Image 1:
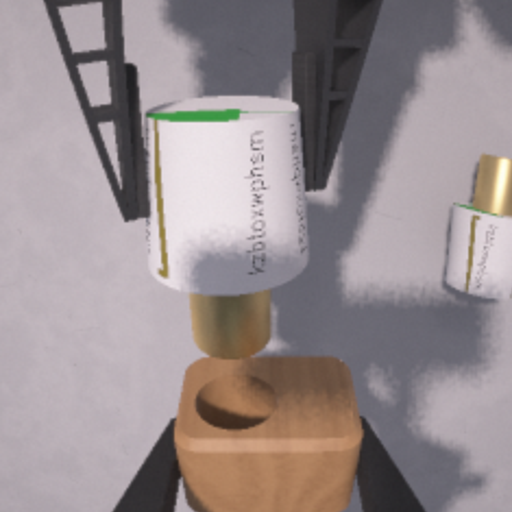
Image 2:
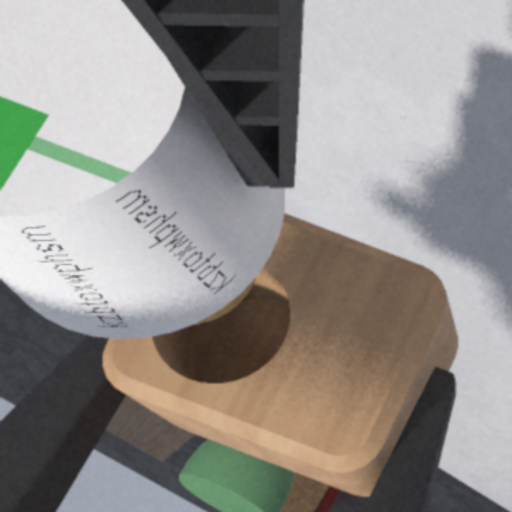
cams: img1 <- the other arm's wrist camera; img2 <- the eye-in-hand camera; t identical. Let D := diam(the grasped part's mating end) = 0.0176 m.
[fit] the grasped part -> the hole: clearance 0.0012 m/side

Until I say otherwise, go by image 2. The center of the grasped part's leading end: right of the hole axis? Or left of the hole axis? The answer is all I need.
right

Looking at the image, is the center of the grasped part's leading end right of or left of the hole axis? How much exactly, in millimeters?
right, 0.7 mm

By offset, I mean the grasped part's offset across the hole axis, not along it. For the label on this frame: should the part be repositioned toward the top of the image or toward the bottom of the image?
Bottom

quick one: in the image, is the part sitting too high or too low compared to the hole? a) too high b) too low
a
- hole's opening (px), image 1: (236, 400)
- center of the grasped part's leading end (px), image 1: (232, 336)
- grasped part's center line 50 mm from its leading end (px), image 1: (221, 110)
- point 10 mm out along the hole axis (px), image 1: (234, 368)
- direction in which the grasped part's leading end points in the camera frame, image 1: [0.01, 0.83, 0.56]
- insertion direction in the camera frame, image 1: [0.01, 0.83, 0.56]
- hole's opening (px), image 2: (221, 318)
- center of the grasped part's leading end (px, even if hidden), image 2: (193, 264)
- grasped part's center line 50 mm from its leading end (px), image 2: (30, 80)
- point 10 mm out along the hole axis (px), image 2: (201, 297)
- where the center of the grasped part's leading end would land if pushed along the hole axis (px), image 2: (228, 303)
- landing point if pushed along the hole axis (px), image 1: (235, 393)

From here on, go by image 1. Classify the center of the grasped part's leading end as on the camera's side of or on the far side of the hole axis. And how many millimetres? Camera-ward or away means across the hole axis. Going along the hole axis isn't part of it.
far side, 2.5 mm
